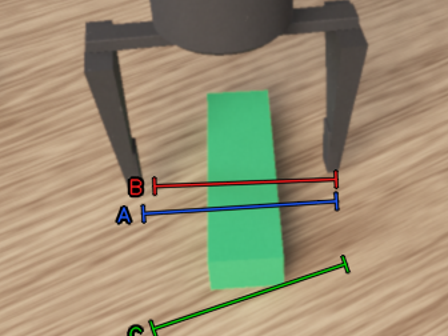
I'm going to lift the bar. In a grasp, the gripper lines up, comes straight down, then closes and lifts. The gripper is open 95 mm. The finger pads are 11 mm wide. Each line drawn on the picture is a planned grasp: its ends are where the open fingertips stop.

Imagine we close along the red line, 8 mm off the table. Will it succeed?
Yes
